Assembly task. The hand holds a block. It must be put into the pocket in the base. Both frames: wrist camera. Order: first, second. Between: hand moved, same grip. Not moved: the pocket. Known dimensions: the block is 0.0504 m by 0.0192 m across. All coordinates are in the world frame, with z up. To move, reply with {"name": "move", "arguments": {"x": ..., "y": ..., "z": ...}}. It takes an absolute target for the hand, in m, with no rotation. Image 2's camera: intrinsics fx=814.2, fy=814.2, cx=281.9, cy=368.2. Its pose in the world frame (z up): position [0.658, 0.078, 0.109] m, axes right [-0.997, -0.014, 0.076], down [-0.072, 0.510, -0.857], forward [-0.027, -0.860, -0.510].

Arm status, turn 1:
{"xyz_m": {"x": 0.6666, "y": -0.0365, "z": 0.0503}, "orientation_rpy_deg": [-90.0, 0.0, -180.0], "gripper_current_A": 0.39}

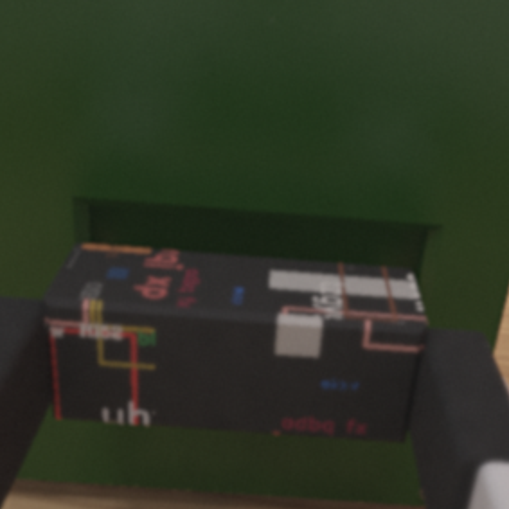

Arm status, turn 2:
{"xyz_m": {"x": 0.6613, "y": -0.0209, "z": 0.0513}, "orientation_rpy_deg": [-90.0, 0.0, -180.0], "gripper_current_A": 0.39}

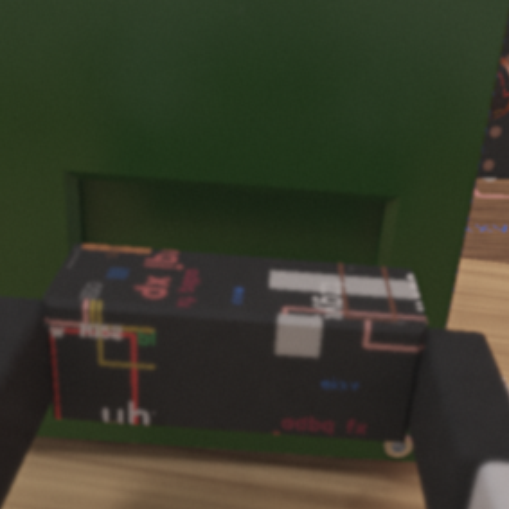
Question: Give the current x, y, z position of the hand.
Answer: {"x": 0.6613, "y": -0.0209, "z": 0.0513}
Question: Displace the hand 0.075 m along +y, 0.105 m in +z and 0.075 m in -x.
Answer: {"name": "move", "arguments": {"x": 0.5863, "y": 0.0541, "z": 0.1563}}
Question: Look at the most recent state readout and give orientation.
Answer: [-90.0, 0.0, -180.0]
